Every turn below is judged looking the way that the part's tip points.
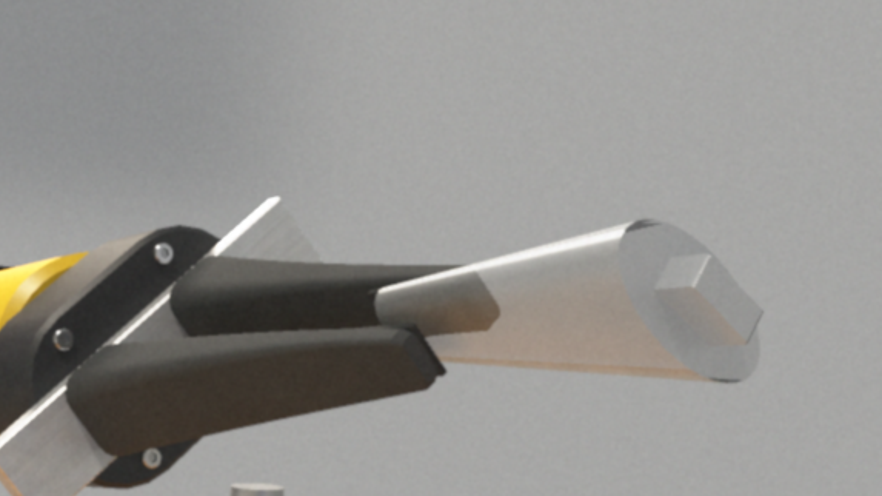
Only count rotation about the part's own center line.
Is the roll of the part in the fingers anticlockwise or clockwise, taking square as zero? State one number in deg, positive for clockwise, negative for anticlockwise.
15
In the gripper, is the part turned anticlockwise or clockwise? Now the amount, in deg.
15° clockwise
